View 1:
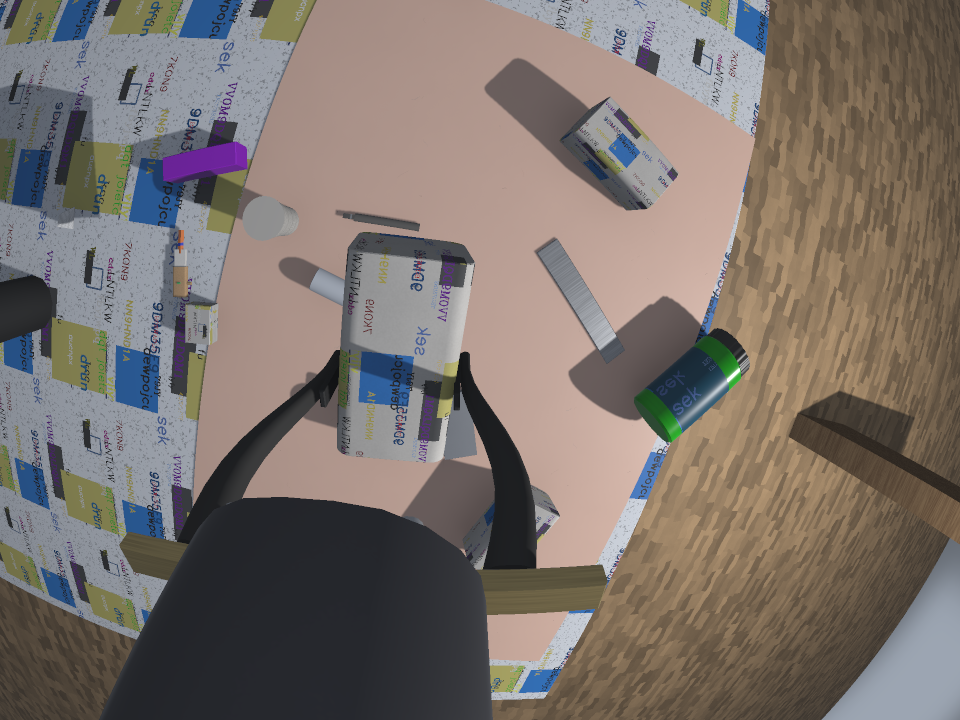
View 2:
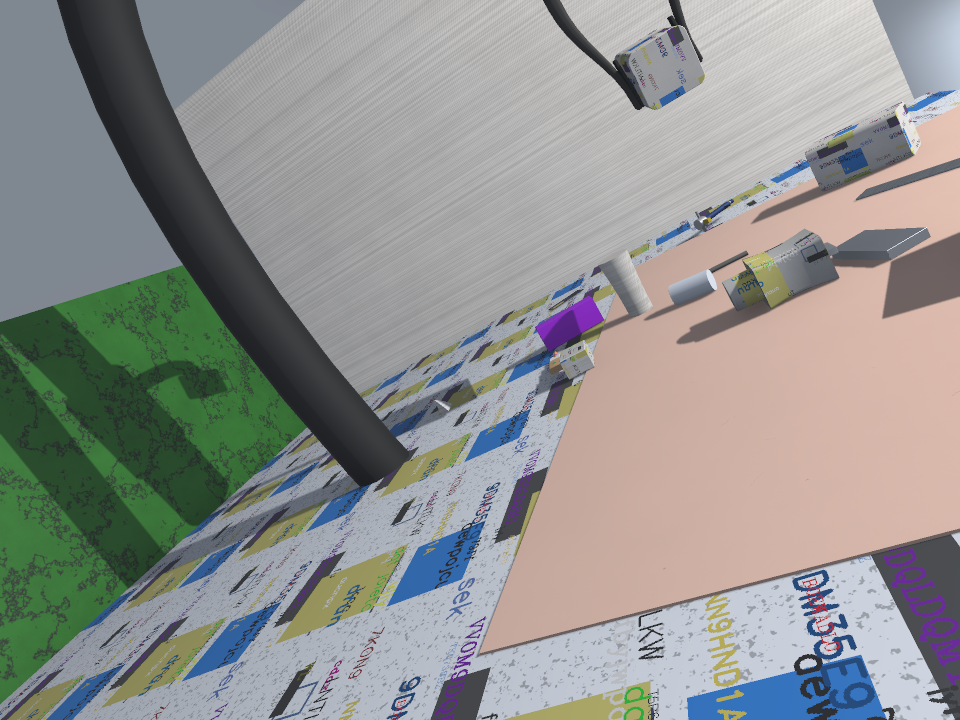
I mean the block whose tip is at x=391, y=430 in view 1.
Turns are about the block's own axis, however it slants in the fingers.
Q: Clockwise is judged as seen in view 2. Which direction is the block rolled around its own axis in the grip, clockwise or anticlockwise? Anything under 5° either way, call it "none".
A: clockwise
